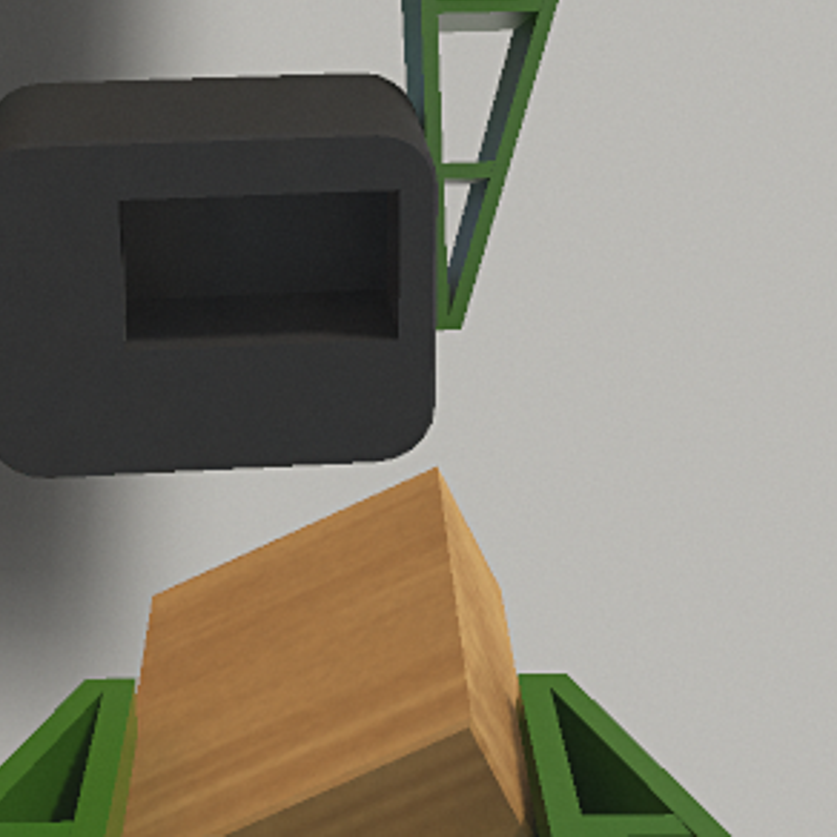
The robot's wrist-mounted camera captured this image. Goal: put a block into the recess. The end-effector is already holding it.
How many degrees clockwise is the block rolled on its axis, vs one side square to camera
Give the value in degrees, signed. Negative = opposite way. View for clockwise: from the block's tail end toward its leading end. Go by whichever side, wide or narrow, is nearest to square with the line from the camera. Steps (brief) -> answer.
Across its leading end, its midline runs from (186,654) to (469,526)
Square to the camera, that would run from (169,592) to (484,588)
So it's rolled about 25° counterclockwise
Final answer: -25

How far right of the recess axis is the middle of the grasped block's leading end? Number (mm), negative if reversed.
1.8

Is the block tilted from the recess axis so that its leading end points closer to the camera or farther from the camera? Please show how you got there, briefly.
Leading end at (326,590)
20 mm back along its center line: (328,775)
If it were straight, that would be at (357,806)
The difference has a component of 32.4 px closer to the camera
At about 15.38 px/mm, that's 32.4 / 15.38 = 2.1 mm
Its tail end leans asin(2.1 / 20) = 6° that way, so its leading end points farther from the camera
Final answer: Farther

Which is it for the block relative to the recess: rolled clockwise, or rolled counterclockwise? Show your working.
Across its leading end, its midline runs from (186,654) to (469,526)
Matched to the recess, that would run from (169,592) to (484,588)
So it's rolled about 26° counterclockwise
Final answer: Counterclockwise

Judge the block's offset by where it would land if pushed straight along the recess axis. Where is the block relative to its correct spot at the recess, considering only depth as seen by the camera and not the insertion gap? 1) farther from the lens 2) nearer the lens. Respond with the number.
2

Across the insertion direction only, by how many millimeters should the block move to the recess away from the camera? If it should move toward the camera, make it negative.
+6.6 mm
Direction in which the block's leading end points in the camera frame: [-0.01, -0.20, 0.98]
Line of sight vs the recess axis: 26°
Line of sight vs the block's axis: 29°
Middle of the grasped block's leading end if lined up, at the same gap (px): (310,681)
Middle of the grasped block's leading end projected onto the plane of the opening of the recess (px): (271,204)
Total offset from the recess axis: 6.8 mm
